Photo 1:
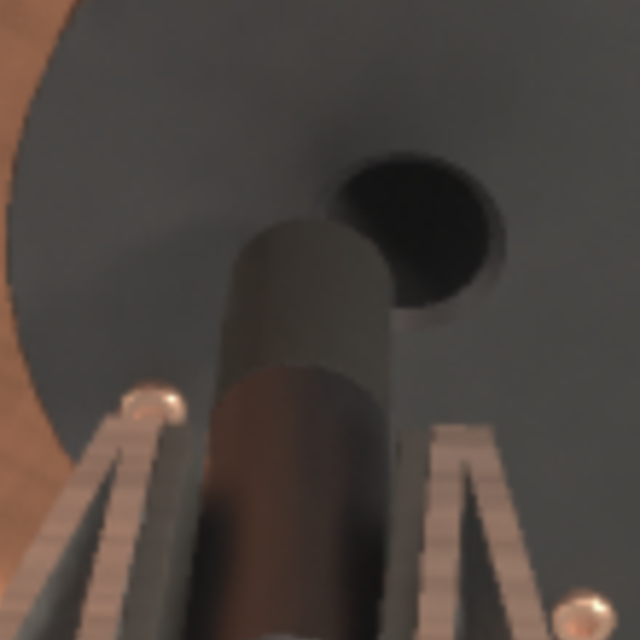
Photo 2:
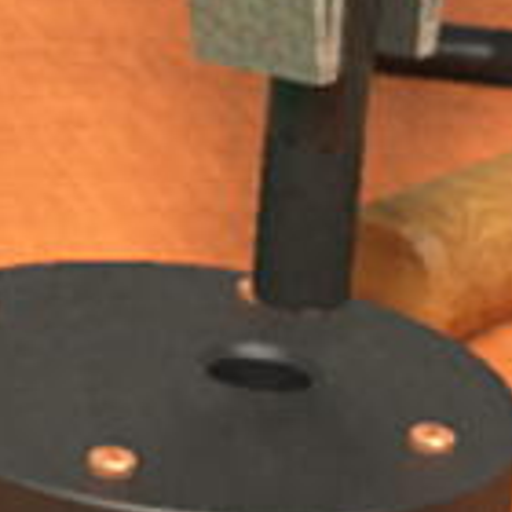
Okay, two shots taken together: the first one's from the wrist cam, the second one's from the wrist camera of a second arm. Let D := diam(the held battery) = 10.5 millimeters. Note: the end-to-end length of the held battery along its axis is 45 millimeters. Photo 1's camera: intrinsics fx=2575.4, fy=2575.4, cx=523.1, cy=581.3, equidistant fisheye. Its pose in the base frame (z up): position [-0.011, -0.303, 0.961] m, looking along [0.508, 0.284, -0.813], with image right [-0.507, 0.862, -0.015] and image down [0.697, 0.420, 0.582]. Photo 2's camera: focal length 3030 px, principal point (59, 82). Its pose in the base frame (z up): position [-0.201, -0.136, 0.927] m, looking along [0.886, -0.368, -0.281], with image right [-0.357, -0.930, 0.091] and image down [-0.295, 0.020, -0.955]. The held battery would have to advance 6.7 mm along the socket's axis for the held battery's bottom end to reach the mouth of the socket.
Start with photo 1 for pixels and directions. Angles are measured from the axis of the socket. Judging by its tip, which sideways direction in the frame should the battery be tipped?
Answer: Right
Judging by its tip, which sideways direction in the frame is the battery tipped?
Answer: Left
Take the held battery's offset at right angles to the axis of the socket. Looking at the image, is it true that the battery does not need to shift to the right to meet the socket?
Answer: No
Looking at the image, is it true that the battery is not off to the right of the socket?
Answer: Yes
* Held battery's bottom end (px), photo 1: (310, 288)
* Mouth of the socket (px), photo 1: (405, 243)
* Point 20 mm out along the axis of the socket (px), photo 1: (386, 403)
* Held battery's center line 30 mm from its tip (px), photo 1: (291, 562)
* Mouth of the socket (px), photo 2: (260, 367)
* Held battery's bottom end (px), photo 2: (300, 296)
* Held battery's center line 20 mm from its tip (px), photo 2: (316, 116)
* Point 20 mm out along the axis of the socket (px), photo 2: (281, 185)
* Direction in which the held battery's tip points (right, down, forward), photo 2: [-0.06, 0.95, 0.32]
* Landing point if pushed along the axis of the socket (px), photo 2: (292, 355)
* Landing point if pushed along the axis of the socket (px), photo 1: (319, 239)
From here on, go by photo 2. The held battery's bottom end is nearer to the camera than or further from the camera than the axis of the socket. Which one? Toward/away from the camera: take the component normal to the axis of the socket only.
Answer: Further
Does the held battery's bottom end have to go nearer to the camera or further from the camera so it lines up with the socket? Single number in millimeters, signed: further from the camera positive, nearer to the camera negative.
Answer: -4.6
